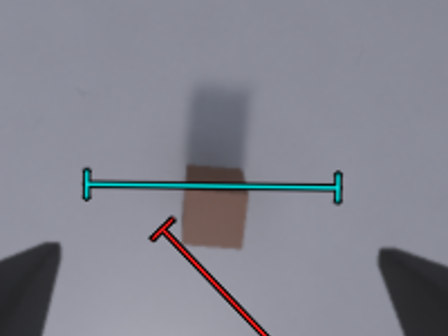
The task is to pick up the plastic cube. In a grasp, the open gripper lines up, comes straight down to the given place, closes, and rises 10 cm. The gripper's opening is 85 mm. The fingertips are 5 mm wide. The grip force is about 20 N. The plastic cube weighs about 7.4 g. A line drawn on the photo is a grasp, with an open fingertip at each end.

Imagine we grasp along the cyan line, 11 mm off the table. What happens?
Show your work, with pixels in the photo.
Open fingertips: (86, 184) and (338, 187)
Way in: clear.
The fingers overlap it by 9 mm from their tips.
Width at the pads: 19 mm
Once gripped, the pads press on it head-on.
Weight: about 7.4 g
Center of mass: (213, 205), 9 mm horizontally from the middle of where it's gripped
The pads can hold that.
Answer: It's held firmly, and lifts cleanly.
